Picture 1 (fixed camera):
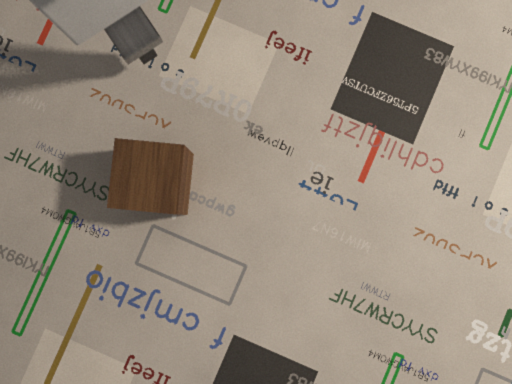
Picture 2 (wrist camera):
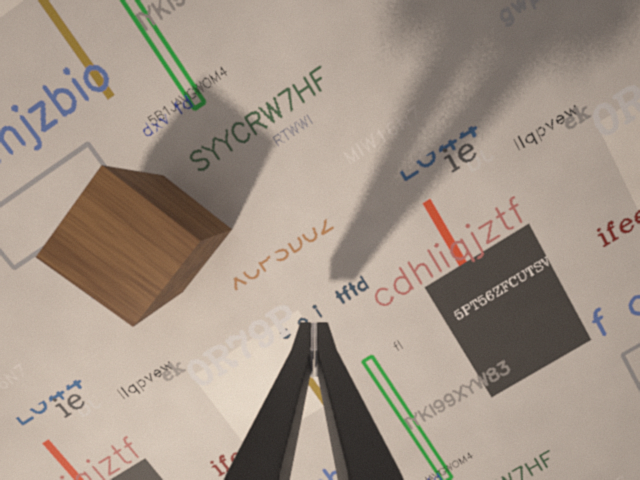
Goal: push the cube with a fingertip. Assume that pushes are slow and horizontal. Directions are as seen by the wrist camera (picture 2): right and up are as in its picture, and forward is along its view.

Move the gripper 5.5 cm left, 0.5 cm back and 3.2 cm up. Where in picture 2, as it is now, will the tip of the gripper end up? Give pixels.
[174, 256]

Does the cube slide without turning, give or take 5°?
Yes
